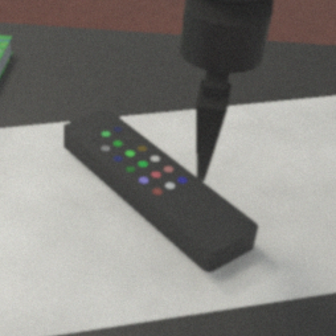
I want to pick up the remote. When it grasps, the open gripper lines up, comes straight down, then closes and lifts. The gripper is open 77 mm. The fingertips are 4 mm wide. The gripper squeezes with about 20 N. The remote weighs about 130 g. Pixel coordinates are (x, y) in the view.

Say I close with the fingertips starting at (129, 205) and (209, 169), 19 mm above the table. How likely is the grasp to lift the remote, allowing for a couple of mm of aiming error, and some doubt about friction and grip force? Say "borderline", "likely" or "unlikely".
borderline
